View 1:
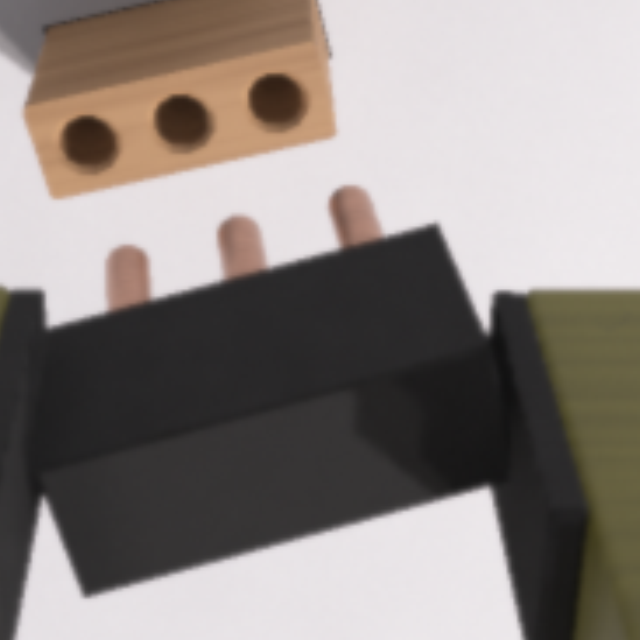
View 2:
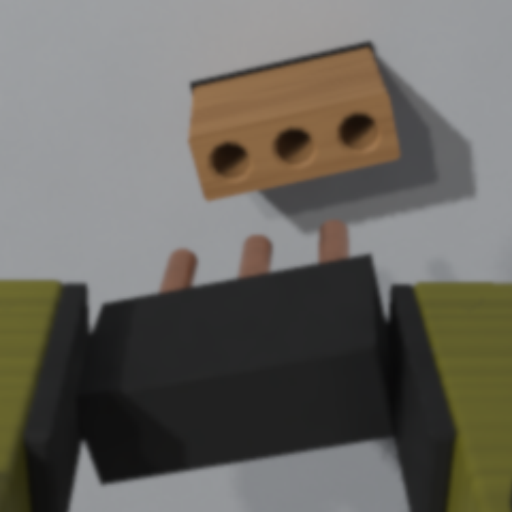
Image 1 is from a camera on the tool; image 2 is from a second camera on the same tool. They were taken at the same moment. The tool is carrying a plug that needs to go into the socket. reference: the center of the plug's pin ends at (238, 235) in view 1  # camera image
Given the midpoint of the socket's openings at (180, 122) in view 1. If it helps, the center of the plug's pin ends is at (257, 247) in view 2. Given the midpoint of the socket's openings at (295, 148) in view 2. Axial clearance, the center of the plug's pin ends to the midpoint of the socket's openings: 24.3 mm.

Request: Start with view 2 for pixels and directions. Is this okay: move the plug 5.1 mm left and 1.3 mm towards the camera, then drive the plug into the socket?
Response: No. That move goes the wrong way. Swing the plug's tail end 5° right, pivoting on its tip. Move the plug 5.1 mm right and 1.3 mm towards the camera. Then slide it straight in.
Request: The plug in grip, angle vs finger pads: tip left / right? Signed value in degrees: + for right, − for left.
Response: 5
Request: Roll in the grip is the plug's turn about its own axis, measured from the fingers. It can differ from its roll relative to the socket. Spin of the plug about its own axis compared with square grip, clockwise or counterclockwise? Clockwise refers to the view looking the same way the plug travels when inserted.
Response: counterclockwise
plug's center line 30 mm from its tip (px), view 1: (282, 471)
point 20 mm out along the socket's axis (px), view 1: (170, 230)
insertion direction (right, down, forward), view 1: [-0.06, -0.47, 0.88]
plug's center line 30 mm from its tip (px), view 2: (232, 416)
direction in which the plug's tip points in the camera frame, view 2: [0.03, -0.47, 0.88]
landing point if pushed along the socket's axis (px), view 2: (254, 161)
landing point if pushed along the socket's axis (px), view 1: (240, 103)
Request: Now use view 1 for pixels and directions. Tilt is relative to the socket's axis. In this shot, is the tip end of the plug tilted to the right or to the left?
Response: It's tilted to the left.
